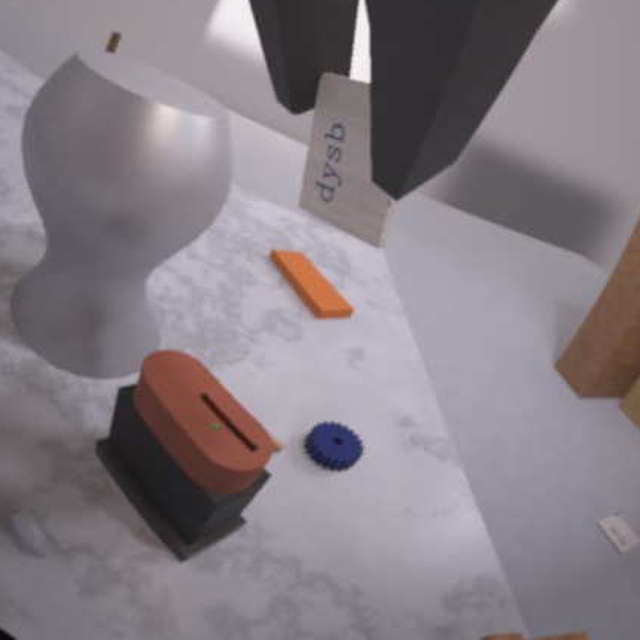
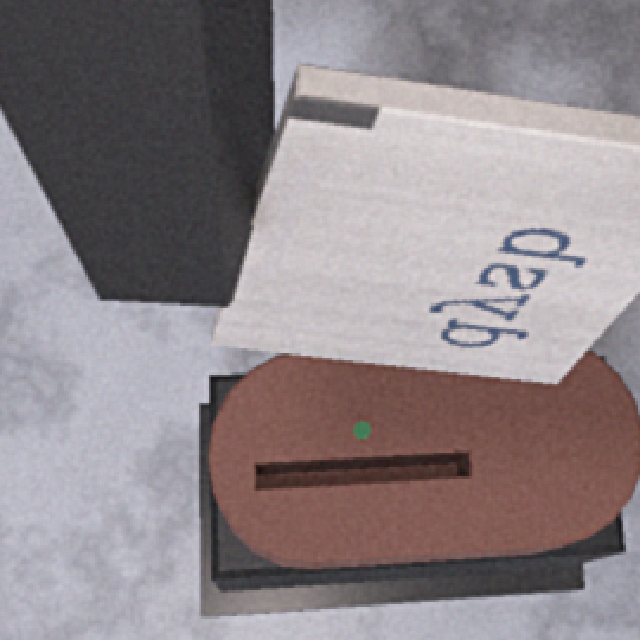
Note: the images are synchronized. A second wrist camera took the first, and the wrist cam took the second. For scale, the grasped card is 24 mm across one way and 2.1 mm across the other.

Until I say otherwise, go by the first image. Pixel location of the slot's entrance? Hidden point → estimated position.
[227, 421]
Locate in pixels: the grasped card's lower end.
[337, 226]
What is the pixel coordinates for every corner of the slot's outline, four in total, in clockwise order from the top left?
[197, 394], [204, 392], [258, 448], [252, 452]
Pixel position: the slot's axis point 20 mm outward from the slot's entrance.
[246, 383]
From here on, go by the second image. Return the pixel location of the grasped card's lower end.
[387, 351]
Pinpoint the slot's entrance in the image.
[363, 469]
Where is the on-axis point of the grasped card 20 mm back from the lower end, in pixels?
[467, 220]
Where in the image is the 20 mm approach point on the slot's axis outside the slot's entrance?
[375, 448]
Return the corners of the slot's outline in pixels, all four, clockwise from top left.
[255, 463], [469, 451], [471, 476], [255, 488]
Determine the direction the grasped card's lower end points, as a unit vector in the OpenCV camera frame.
[-0.26, 0.52, 0.81]
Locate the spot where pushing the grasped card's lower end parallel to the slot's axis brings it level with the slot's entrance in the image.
[340, 471]
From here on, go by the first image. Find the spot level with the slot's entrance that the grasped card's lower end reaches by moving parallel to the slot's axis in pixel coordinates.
[233, 427]
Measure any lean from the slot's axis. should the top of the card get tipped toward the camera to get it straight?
no
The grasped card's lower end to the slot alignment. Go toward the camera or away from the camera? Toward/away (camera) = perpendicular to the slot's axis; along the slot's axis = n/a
away
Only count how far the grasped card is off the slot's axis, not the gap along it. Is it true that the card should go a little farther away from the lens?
Yes
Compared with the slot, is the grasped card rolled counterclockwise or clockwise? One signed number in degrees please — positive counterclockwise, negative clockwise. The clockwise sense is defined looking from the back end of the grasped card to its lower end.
-7
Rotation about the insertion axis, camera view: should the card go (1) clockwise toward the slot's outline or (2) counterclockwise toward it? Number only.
2
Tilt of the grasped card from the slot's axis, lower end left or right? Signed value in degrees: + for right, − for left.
+14
